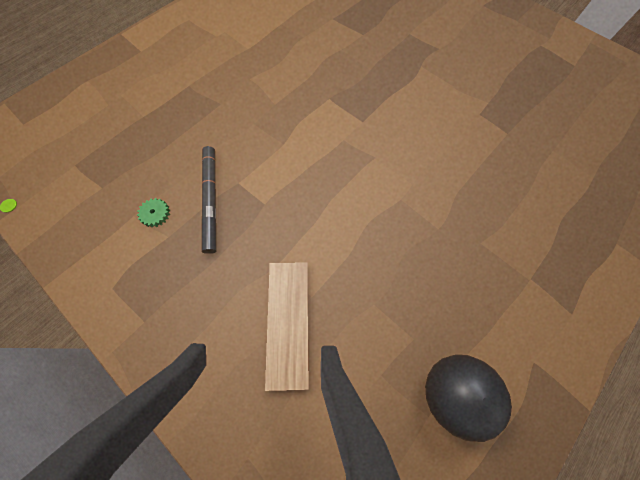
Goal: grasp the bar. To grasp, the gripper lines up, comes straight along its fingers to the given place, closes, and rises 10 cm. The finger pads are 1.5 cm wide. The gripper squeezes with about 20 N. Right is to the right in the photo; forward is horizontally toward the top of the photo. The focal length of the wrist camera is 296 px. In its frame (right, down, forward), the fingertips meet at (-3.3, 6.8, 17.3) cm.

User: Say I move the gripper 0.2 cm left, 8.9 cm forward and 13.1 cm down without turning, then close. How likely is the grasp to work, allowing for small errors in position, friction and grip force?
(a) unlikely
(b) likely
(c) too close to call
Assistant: c

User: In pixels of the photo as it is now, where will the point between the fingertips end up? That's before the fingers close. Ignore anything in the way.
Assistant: (286, 268)

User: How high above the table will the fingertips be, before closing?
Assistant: 1.3 cm
